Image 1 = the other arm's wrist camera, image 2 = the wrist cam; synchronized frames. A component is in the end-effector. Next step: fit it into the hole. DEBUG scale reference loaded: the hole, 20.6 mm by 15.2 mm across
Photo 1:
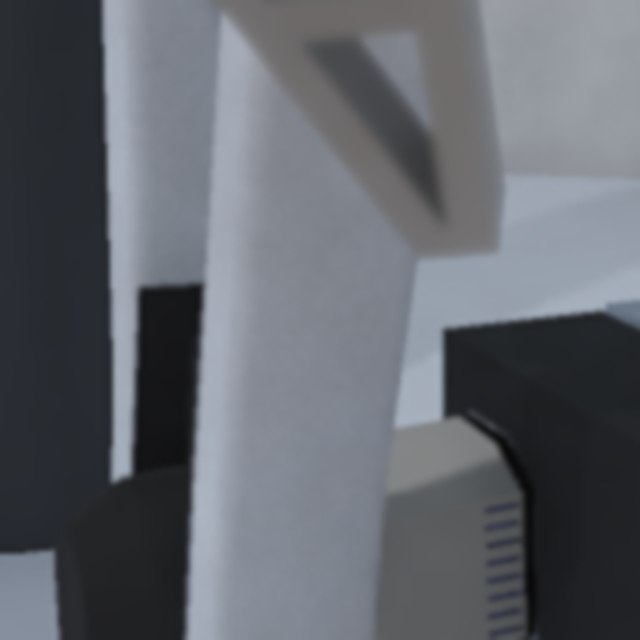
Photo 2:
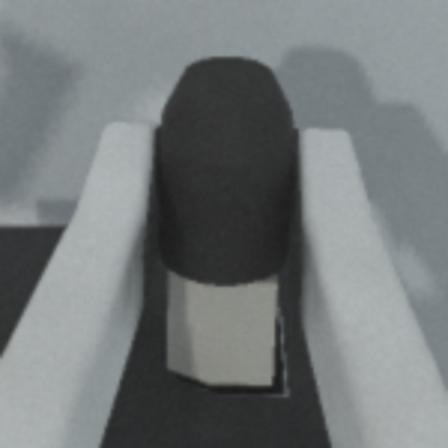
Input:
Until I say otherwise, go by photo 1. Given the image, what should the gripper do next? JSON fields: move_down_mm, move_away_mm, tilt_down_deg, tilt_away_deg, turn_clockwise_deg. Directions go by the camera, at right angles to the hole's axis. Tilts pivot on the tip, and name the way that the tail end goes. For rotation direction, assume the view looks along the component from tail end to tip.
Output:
{"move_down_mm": 0.0, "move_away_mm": 1.5, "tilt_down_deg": -2, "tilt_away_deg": -1, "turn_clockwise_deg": -2}
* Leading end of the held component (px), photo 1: (494, 538)
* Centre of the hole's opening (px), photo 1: (503, 537)
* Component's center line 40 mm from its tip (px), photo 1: (89, 619)
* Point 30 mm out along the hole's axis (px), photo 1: (208, 583)
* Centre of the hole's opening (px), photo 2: (229, 350)
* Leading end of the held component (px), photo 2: (220, 343)
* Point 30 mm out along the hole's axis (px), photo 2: (236, 173)
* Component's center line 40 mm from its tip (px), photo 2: (228, 93)
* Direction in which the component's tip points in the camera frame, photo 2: [0.00, 0.87, 0.50]
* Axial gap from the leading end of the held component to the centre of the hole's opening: 1.6 mm
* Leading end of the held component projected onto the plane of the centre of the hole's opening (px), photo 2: (220, 352)
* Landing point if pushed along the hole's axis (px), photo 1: (509, 536)
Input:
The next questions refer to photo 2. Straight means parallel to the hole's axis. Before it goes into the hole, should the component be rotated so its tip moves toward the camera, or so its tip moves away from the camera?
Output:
It should be rotated so its tip moves away from the camera.
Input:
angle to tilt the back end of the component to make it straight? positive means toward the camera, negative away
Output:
+2°
